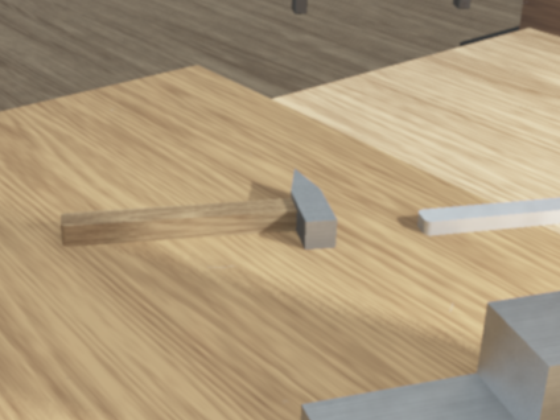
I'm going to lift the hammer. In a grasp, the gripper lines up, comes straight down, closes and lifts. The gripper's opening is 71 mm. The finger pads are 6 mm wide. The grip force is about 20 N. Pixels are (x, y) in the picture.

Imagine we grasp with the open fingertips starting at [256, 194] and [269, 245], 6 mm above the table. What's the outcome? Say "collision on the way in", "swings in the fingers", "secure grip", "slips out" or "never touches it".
secure grip
